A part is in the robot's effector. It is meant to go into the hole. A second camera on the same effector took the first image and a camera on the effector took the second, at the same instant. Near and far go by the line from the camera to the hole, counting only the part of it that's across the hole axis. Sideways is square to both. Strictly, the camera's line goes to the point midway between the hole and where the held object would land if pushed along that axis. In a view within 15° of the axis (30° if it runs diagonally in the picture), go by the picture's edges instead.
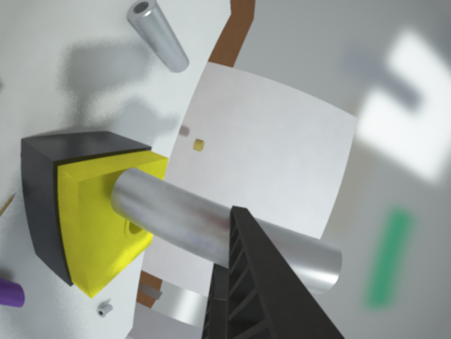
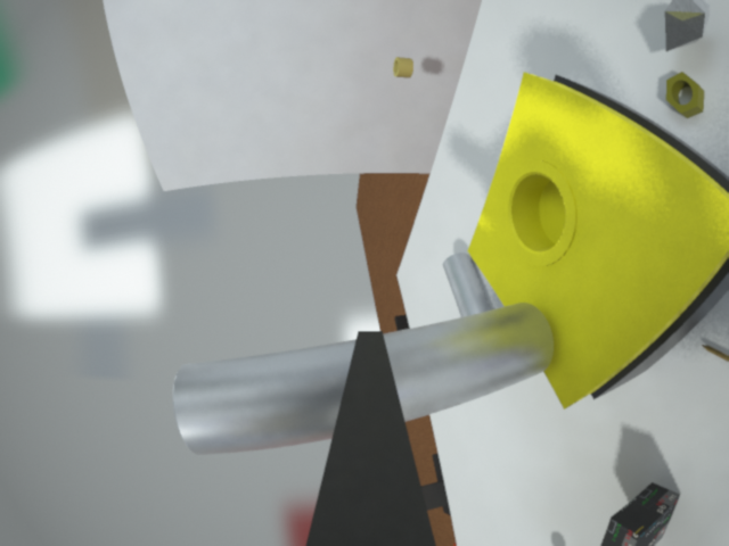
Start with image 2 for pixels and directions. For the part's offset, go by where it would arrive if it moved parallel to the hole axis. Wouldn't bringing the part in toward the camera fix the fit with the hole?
Yes
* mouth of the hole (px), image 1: (140, 218)
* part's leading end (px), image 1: (127, 191)
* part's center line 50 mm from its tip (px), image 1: (213, 231)
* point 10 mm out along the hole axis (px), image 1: (151, 224)
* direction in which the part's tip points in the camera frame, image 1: [-0.93, -0.34, 0.12]
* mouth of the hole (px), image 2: (534, 213)
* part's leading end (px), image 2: (527, 339)
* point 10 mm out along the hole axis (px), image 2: (513, 214)
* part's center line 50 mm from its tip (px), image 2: (395, 377)
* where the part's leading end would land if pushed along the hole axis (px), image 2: (538, 334)
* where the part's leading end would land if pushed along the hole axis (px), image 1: (119, 186)
